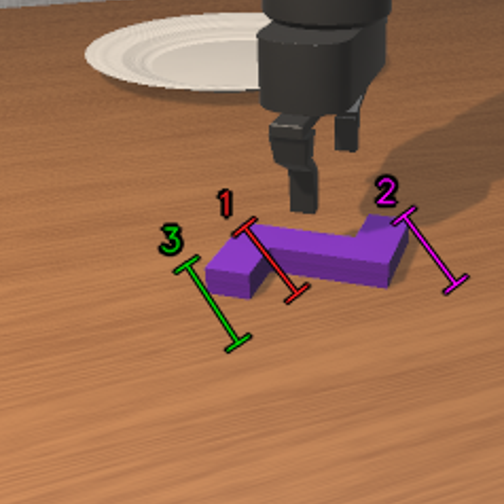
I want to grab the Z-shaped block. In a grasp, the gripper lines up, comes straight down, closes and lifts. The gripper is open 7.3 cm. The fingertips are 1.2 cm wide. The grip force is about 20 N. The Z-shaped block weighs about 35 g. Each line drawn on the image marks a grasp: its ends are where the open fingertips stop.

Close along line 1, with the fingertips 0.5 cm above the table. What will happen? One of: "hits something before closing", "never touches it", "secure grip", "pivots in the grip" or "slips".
secure grip
